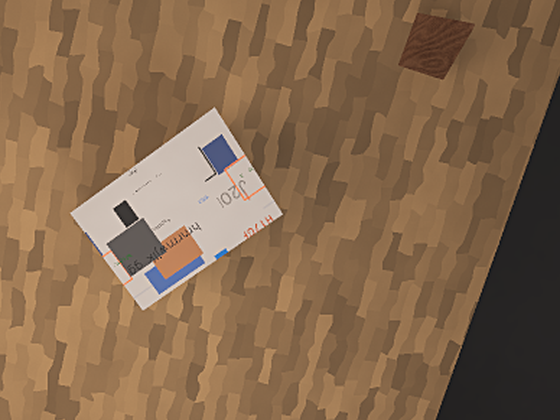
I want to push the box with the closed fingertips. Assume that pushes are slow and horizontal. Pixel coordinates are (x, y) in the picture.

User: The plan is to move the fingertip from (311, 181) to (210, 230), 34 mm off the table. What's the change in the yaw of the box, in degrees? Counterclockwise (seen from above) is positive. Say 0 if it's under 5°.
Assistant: -27
